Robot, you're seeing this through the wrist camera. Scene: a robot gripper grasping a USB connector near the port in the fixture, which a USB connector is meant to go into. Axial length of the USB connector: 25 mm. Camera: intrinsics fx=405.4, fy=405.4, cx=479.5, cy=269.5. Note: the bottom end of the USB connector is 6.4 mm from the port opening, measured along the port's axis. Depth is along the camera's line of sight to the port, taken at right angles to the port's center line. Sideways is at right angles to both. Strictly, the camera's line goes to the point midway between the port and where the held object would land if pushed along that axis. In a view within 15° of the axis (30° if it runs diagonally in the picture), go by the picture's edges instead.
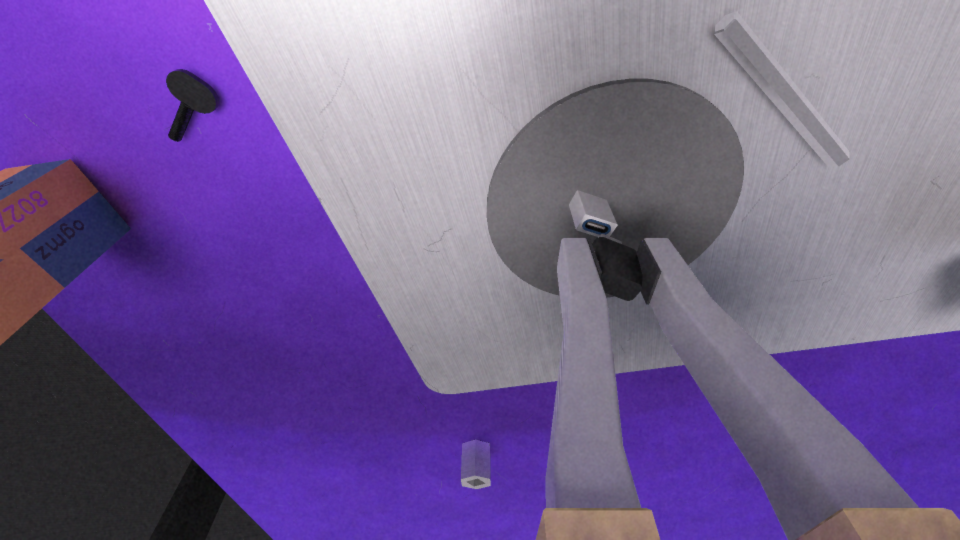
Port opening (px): (596, 227)
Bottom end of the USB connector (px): (610, 239)
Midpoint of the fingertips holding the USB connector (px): (611, 254)
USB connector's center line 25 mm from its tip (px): (618, 286)
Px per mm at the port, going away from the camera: 2.2
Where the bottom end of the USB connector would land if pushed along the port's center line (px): (605, 228)
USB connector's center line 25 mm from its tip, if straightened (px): (629, 291)
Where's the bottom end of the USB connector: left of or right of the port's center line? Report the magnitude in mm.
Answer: Right, 2.7 mm
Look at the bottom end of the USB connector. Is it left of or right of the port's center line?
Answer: Right
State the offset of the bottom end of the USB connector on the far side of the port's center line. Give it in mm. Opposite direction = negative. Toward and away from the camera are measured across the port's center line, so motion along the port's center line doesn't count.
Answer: 2.1
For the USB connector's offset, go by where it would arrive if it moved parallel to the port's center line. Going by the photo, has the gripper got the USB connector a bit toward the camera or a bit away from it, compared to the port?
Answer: A bit away from the camera, 2.1 mm.
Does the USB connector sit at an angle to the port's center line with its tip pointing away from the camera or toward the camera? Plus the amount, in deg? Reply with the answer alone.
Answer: Away, 7°
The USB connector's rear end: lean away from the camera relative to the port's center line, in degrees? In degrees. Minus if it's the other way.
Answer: -7
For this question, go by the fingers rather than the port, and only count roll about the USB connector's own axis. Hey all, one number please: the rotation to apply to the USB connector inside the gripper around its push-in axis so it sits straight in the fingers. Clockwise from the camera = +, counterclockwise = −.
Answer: -19°
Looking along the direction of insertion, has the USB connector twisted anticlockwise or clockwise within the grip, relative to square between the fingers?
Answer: clockwise
